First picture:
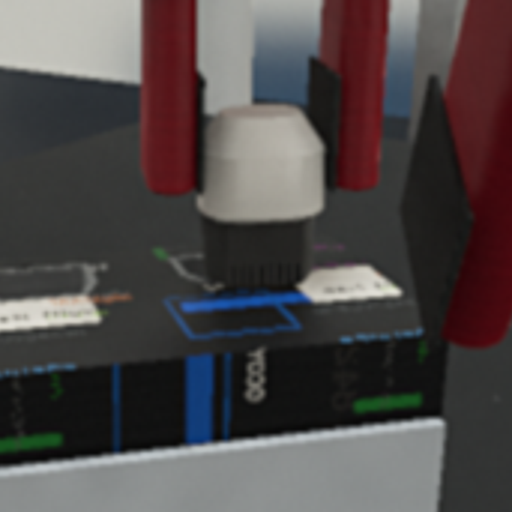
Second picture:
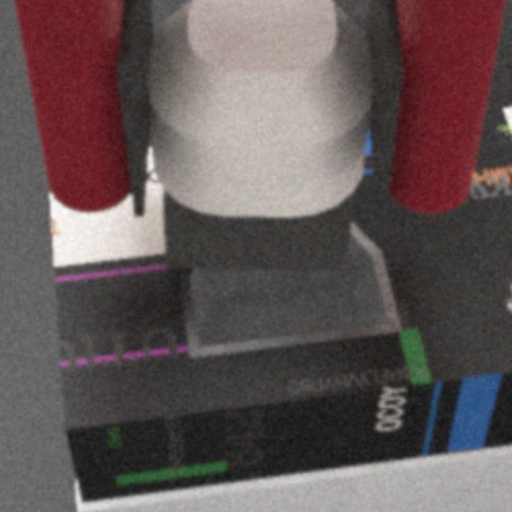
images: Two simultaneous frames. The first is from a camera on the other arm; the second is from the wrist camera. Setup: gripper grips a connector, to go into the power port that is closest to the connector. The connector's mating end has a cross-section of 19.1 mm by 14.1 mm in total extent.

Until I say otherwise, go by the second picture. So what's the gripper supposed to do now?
Twist the connector 8.4° counterclockwise, as seen from its rear end. Shift the connector 3.1 mm right and 7.2 mm to the near side. Then push it straight in.
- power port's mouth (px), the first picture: (236, 267)
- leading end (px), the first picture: (258, 273)
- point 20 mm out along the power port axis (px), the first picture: (238, 162)
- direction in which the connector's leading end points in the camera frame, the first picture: [0.03, 0.93, 0.36]
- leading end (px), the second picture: (256, 218)
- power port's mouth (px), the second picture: (283, 278)
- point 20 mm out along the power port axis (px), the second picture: (286, 153)
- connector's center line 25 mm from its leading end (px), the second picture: (261, 57)
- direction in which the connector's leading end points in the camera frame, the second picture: [-0.02, 0.62, 0.78]
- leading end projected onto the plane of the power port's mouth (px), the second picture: (256, 224)
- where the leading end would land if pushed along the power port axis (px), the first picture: (258, 279)
